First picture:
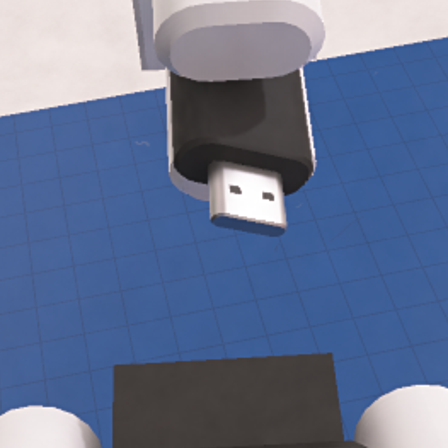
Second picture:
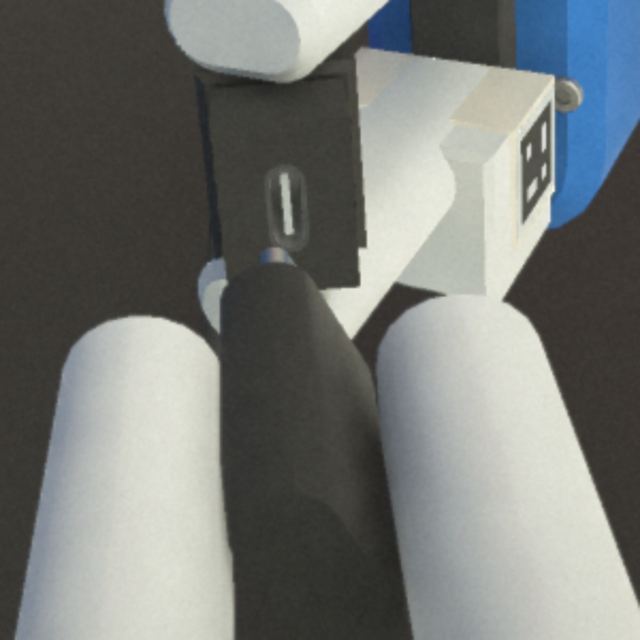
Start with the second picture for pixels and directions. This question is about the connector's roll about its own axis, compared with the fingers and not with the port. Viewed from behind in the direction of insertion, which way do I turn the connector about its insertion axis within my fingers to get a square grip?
Clockwise
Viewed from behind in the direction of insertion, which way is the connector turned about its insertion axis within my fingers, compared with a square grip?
Anticlockwise
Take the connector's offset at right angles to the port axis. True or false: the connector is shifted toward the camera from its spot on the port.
True
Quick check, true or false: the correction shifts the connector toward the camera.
False
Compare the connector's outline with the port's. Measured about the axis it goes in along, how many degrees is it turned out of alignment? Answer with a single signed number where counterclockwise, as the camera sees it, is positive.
+24 degrees
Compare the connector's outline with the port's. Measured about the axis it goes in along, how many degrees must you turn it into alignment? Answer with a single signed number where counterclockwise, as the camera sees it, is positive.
-24 degrees
